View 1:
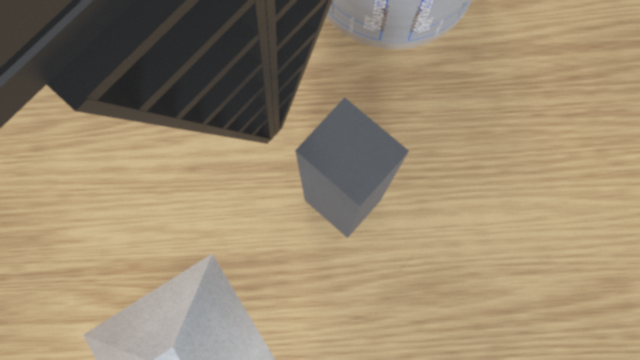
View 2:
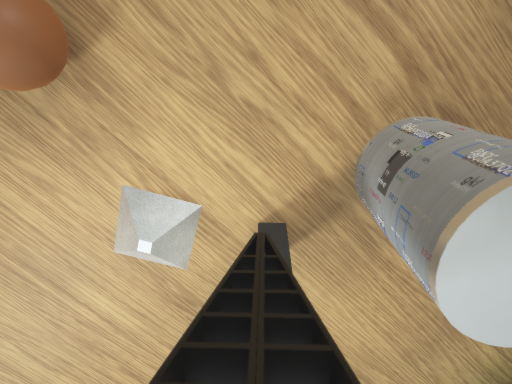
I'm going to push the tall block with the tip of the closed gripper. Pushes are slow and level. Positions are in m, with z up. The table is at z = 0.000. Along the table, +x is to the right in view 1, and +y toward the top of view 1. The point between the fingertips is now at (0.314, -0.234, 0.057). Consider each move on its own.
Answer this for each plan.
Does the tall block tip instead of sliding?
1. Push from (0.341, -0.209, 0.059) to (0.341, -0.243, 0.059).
Yes.
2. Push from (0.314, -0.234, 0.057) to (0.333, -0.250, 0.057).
Yes.
